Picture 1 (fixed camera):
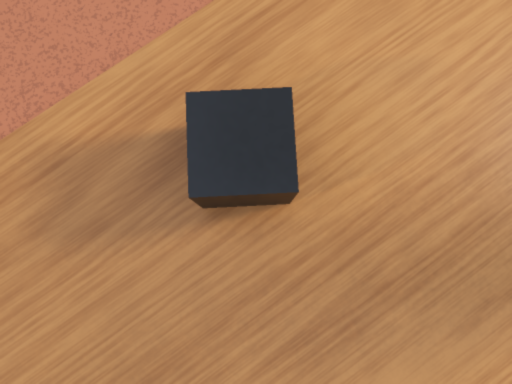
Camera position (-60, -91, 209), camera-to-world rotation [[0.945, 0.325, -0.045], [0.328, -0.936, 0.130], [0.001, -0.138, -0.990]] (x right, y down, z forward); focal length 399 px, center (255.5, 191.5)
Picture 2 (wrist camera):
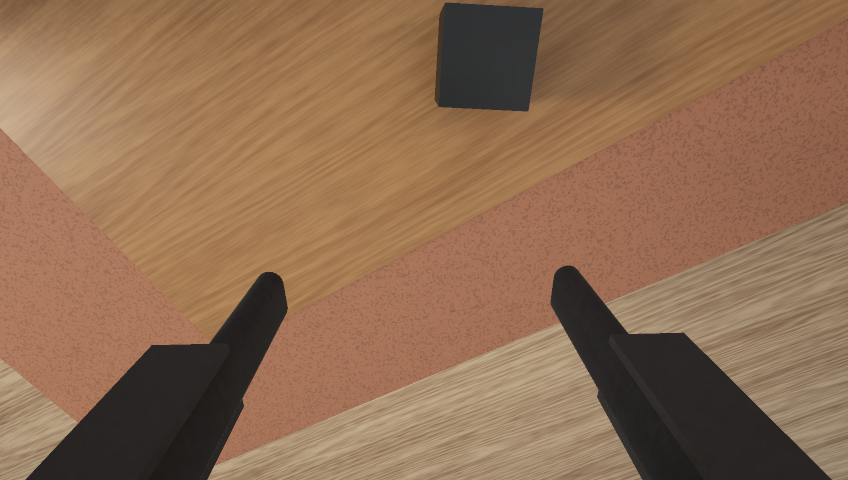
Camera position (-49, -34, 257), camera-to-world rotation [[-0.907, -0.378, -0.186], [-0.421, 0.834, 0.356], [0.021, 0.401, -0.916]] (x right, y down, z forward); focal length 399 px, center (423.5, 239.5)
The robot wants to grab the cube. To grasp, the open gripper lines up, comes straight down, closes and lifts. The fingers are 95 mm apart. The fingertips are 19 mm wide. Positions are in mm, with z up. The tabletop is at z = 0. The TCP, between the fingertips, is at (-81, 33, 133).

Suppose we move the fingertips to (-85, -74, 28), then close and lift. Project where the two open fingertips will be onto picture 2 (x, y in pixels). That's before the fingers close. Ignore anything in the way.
(417, 21) and (604, 19)

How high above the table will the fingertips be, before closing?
28 mm

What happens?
It's held firmly, and lifts cleanly.
